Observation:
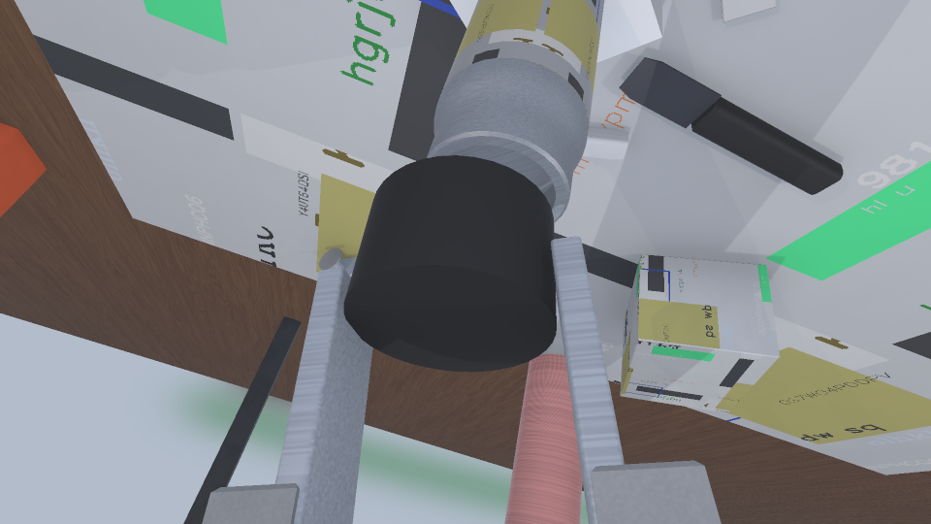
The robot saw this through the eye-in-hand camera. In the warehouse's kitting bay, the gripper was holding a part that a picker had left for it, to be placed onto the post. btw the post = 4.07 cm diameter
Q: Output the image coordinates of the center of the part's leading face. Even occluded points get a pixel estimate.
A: (462, 224)

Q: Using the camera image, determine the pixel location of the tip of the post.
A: (494, 191)

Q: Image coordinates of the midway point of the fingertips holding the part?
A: (454, 280)

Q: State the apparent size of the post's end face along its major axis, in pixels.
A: 143

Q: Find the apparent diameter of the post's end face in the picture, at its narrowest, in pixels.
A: 96

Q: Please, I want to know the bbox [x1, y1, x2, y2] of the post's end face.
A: [425, 135, 566, 235]

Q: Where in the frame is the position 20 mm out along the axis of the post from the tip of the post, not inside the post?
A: (479, 250)

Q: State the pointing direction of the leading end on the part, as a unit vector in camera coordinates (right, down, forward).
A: [0.09, -0.80, 0.59]

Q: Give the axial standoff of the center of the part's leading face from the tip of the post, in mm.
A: 14.3

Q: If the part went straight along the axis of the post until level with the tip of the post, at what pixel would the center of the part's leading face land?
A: (474, 184)

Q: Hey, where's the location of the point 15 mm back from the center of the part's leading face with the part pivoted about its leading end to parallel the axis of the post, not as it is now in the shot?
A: (448, 273)

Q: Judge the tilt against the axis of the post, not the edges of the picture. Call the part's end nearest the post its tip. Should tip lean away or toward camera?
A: toward

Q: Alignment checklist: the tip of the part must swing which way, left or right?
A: right
